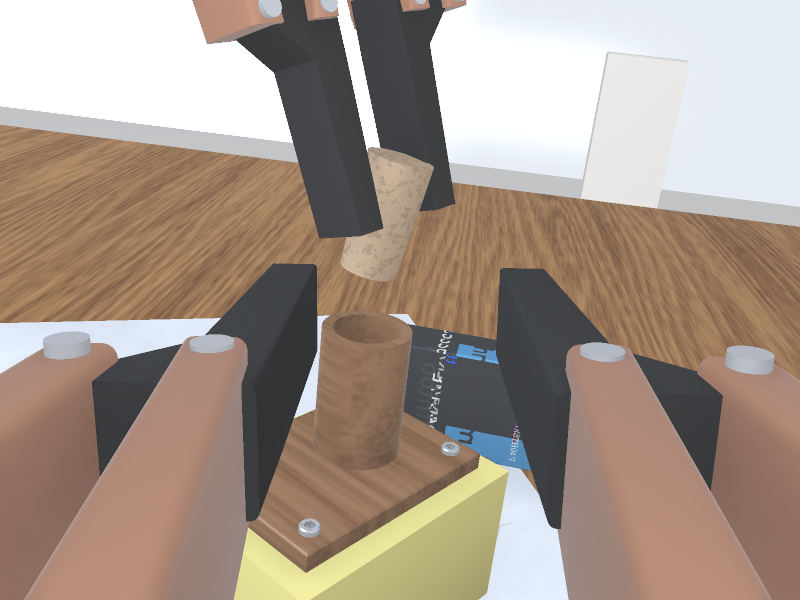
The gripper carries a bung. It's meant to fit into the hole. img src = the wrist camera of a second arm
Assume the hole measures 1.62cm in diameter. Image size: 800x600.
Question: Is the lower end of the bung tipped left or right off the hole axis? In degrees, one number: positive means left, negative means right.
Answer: 10.4
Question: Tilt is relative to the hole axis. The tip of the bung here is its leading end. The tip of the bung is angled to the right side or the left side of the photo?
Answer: It is angled to the left side.
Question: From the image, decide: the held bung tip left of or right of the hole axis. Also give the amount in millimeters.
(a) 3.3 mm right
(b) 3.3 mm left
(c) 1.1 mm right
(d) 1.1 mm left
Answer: d
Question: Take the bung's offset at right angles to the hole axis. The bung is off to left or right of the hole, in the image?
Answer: Left
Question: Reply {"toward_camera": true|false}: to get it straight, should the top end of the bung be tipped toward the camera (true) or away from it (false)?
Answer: {"toward_camera": true}
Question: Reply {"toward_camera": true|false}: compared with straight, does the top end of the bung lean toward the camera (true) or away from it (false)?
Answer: {"toward_camera": false}
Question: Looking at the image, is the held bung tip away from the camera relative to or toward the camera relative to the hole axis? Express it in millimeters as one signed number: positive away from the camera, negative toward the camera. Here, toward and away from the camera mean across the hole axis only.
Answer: 13.7
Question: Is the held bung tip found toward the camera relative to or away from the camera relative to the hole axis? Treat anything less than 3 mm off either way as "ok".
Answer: away
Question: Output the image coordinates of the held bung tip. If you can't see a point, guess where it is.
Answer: [368, 269]
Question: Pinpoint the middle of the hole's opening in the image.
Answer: [367, 328]
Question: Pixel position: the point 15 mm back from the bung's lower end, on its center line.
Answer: [385, 212]
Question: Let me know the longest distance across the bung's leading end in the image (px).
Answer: 58 px
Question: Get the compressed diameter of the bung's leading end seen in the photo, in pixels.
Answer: 17 px
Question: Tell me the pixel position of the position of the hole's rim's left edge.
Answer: [332, 325]
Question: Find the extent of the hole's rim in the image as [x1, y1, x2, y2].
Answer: [333, 314, 401, 343]
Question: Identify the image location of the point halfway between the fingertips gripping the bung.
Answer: [389, 220]
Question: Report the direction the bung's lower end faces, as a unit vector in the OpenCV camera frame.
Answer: [-0.28, 0.91, 0.30]
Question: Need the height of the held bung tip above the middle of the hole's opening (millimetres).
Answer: 9.6 mm
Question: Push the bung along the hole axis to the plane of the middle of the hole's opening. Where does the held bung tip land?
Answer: [364, 305]
